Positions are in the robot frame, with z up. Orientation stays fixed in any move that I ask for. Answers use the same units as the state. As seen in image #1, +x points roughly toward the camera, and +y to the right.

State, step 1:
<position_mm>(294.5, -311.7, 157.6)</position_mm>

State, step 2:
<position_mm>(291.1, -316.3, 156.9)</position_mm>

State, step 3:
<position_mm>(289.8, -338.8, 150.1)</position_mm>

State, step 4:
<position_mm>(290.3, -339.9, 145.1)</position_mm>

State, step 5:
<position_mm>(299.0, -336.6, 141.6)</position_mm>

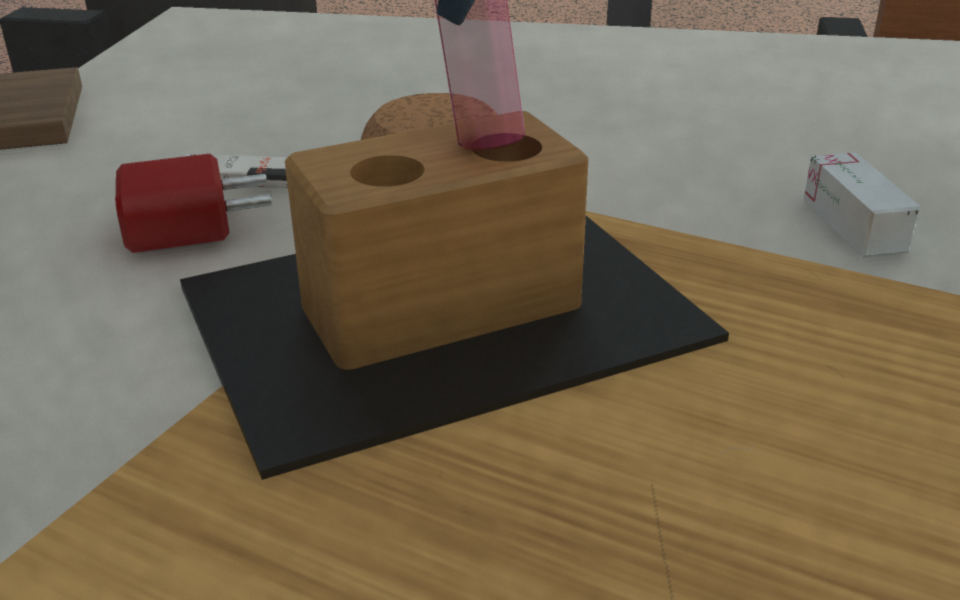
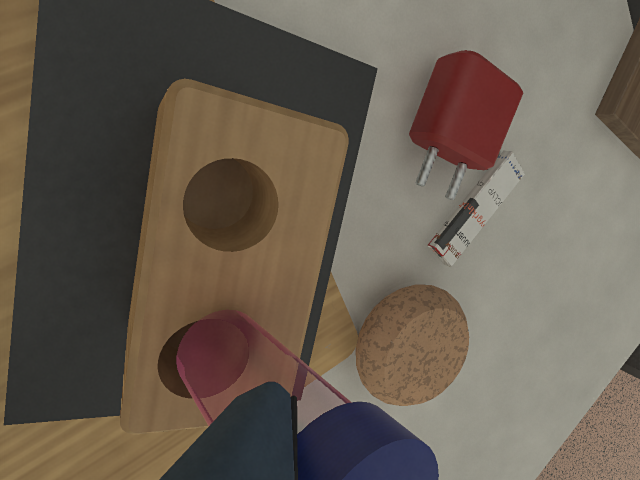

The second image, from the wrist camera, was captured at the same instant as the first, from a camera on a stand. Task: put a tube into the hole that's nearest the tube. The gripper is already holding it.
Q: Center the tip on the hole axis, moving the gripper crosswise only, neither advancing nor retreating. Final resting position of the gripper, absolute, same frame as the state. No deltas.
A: (299.4, -332.1, 141.6)
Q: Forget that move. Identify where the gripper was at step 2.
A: (291.1, -316.3, 156.9)
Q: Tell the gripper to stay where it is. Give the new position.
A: (299.0, -336.6, 141.6)
